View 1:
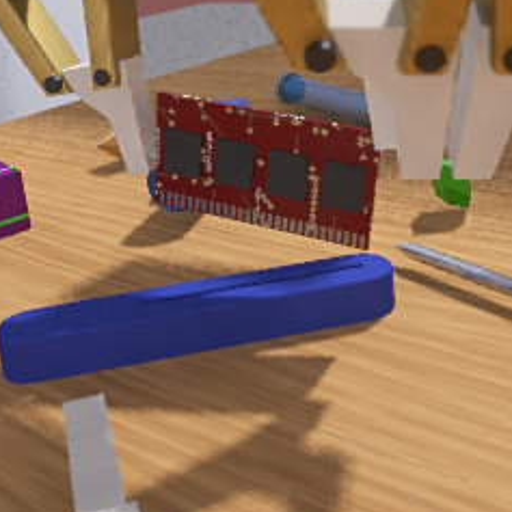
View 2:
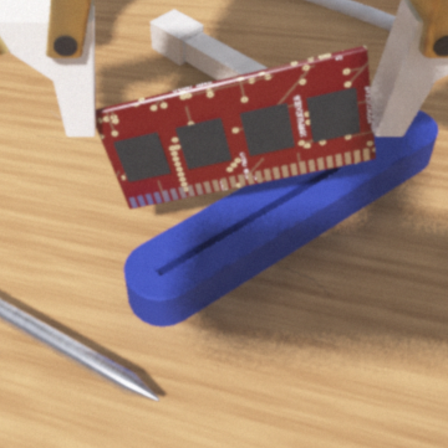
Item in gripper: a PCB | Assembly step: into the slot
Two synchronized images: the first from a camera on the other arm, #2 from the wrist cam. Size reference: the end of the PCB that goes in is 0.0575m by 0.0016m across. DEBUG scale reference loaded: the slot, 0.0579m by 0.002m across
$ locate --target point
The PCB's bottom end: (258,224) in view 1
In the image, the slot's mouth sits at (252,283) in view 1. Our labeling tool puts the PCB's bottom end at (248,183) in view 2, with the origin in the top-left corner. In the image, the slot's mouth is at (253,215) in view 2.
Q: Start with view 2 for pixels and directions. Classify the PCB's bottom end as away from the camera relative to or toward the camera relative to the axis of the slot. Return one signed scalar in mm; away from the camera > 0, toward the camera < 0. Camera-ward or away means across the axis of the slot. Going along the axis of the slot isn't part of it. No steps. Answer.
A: -3.2
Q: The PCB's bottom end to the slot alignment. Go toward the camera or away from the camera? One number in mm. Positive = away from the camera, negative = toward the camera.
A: 3.2
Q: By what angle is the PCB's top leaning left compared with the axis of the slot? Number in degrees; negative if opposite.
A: 11
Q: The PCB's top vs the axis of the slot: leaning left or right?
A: Left
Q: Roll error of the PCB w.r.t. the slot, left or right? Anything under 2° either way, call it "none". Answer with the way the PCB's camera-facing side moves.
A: Left
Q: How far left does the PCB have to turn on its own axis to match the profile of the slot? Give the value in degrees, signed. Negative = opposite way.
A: -31
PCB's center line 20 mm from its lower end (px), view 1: (262,151)
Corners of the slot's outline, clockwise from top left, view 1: (141,301), (358,263), (360,266), (141,304)
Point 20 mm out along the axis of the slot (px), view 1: (244,210)
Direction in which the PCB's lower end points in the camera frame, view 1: [-0.06, 0.92, 0.38]
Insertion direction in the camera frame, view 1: [0.10, 0.96, 0.28]
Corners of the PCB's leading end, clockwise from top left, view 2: (133,204), (369,155), (372,160), (133,209)
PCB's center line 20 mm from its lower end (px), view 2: (232,119)
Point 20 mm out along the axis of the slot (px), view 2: (256,159)
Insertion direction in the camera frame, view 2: [0.11, 0.76, 0.64]
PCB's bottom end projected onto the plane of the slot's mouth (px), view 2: (246,225)
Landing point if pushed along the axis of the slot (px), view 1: (264,279)
